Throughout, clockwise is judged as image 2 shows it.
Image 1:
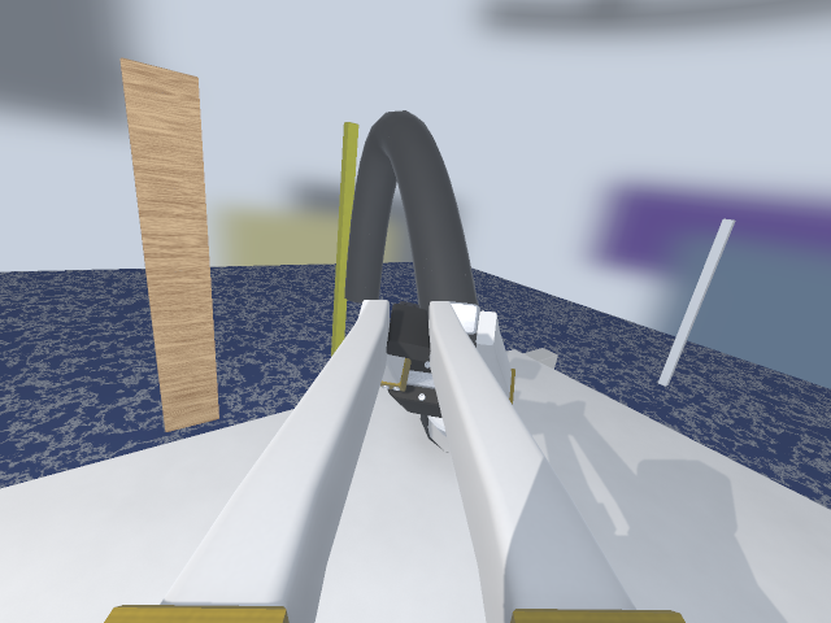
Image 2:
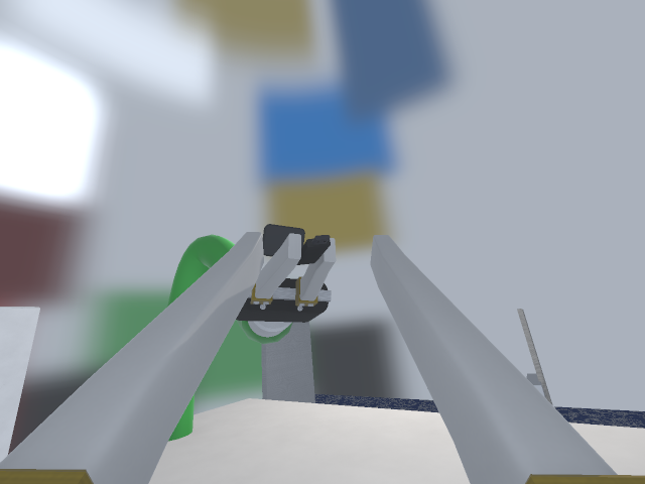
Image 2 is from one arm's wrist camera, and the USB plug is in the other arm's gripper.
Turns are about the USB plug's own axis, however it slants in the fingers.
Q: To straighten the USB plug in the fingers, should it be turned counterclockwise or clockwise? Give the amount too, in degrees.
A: Clockwise, 11°
